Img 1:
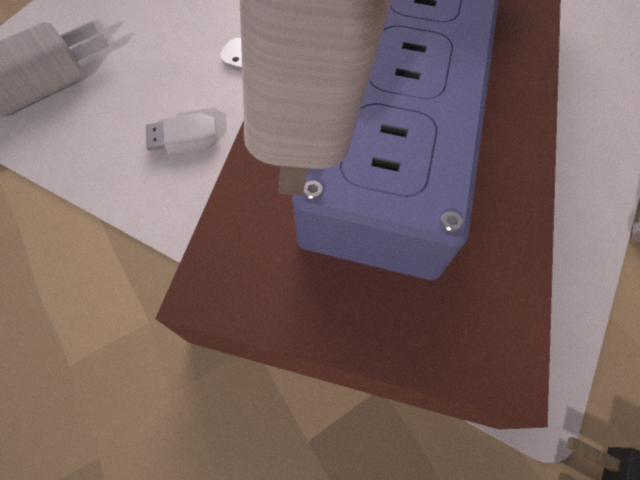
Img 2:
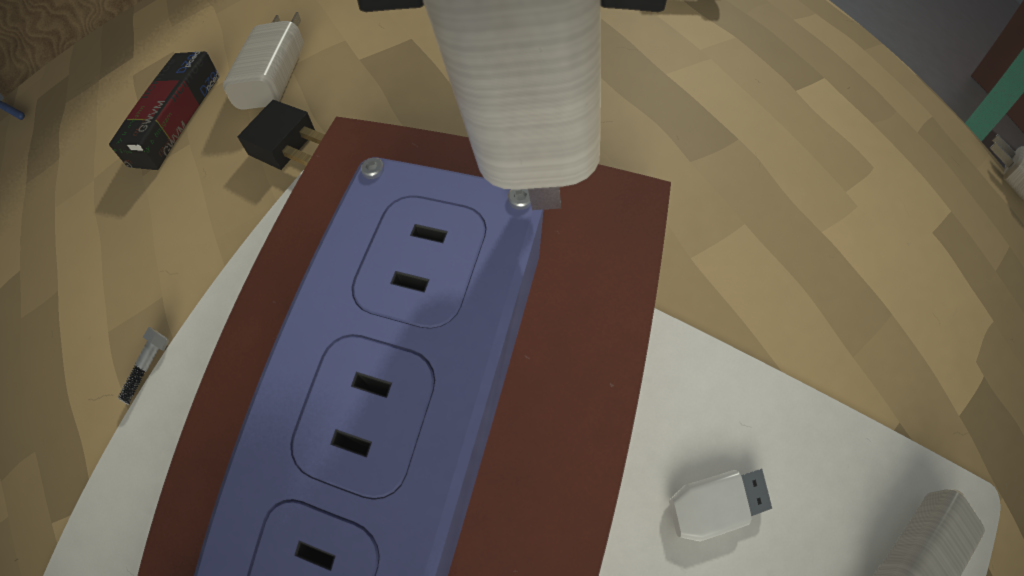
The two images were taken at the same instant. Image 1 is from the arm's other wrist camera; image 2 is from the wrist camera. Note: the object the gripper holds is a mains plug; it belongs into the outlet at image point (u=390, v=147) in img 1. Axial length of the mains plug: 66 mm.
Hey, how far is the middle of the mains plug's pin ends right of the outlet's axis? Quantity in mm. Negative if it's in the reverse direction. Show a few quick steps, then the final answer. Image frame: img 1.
Tip at (291, 173), outlet at (390, 147)
Gap along the axis ≈ 7.8 mm
Pushed straight in, it lands at (293, 189)
Its miss has a component of 92.8 px left
Scale that way ≈ 3.48 px/mm
Offset = 92.8 / 3.48 = 26.7 mm
=> -26.7

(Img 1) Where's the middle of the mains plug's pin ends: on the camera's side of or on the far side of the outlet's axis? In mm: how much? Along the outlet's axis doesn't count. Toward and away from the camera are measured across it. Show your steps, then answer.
Img 1: tip at (291, 173), outlet at (390, 147)
Img 2: tip at (545, 182), outlet at (419, 256)
Let g be the gap along the axis, d the offset away from img 1's camera, and s the offset to the right in img 1
s ≈ -26.7 mm
In img 1 it looks -11.7 mm out along the axis: 0.63 g + 0.77 d + 0.13 s = -11.7
In img 2 it looks 7.2 mm out along the axis: 0.51 g - 0.77 d + 0.37 s = 7.2
Solving: g = 7.8 mm, d = -17.0 mm
=> Camera's side, 17.0 mm

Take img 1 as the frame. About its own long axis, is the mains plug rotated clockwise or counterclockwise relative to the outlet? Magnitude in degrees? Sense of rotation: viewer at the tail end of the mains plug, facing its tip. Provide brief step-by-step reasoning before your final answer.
Across its tip, its midline runs from (279, 172) to (303, 174)
Matched to the outlet, that would run from (280, 169) to (303, 176)
So it's rolled about 15° counterclockwise
=> Counterclockwise, 15 deg

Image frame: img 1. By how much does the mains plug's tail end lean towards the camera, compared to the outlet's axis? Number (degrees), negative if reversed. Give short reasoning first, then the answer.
Tip at (291, 173)
30 mm back along its center line: (302, 79)
If it were straight, that would be at (282, 86)
The difference has a component of 9.0 px away from the camera
At about 3.76 px/mm, that's 9.0 / 3.76 = 2.4 mm
Its tail end leans asin(2.4 / 30) = 5° that way, so its tip points towards the camera
=> -5

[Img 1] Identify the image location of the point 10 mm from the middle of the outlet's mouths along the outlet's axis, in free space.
(395, 124)

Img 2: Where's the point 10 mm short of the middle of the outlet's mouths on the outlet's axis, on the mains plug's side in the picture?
(411, 233)

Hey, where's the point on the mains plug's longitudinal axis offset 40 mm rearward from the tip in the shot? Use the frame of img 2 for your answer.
(525, 48)

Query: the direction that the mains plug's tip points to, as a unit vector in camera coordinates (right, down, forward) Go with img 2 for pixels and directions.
[0.13, 0.37, 0.92]

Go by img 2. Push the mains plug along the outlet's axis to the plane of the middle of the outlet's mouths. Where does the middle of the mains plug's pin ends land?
(543, 202)

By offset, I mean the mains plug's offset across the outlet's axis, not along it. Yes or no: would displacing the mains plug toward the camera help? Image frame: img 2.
Yes

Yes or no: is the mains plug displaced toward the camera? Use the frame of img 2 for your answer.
No

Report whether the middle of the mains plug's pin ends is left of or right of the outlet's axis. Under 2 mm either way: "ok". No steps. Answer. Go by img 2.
Right

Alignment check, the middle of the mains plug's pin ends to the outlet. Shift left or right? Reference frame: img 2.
Left

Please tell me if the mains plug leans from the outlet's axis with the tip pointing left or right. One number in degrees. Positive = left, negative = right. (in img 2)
-8

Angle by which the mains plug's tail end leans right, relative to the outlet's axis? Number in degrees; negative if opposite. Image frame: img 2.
-8
